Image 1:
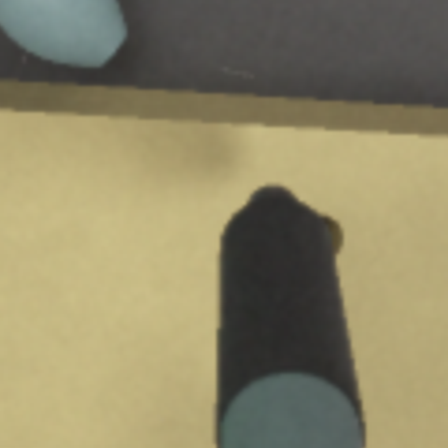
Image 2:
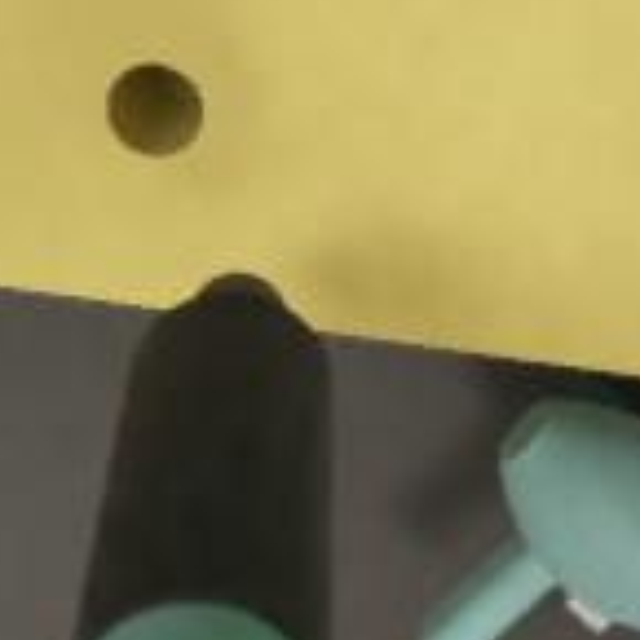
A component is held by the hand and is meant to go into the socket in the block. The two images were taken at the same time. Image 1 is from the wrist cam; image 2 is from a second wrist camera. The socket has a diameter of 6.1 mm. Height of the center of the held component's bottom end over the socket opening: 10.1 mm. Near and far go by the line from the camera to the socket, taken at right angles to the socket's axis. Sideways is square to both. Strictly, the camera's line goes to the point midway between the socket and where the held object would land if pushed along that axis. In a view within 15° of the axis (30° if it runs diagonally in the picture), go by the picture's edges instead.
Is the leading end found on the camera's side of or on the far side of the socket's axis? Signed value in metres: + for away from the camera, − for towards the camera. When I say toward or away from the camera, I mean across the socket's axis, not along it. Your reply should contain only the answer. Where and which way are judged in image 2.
+0.0048

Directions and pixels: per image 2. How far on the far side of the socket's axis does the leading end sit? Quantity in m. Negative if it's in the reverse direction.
+0.0048

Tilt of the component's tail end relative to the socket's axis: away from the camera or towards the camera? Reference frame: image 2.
Towards

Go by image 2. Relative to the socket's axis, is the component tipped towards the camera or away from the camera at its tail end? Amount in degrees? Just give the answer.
Towards, 5 deg

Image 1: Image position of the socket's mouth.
(317, 239)

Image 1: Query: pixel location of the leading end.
(272, 203)

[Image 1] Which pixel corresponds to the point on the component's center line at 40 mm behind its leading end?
(288, 409)

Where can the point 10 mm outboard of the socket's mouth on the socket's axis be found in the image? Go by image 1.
(334, 274)

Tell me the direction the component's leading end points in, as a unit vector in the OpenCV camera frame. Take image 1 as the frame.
[0.01, -0.23, 0.97]

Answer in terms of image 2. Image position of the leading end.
(239, 308)

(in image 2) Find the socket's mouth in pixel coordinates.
(155, 111)

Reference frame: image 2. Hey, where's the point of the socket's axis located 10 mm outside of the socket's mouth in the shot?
(121, 169)

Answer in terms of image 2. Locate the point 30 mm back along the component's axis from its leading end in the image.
(212, 555)

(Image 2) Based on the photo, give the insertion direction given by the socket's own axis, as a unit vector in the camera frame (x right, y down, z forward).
[0.12, -0.27, 0.95]

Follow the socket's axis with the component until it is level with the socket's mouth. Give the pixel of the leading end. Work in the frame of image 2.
(264, 240)

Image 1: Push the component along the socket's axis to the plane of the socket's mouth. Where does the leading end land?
(259, 173)

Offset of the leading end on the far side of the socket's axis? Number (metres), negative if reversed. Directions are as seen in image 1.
-0.0104

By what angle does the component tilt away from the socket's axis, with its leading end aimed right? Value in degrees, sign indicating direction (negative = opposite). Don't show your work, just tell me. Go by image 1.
+7

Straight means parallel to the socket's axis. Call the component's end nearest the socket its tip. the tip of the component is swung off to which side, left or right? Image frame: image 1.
right
